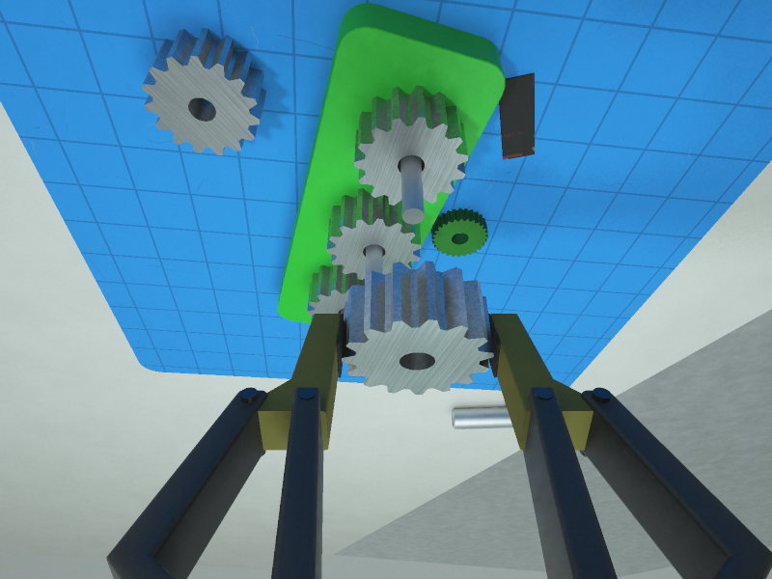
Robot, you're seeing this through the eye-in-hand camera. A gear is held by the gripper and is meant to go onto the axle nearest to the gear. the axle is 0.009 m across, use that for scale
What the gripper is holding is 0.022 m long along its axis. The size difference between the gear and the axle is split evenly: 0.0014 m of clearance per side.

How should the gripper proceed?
It's lined up and straight, so slide it straight on.
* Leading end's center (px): (415, 305)
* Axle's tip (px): (413, 216)
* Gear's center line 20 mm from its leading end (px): (417, 355)
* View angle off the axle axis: 45.1°
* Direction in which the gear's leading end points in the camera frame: [0.00, -0.81, 0.59]
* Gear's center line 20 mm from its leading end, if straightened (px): (417, 355)
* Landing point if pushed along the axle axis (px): (411, 217)
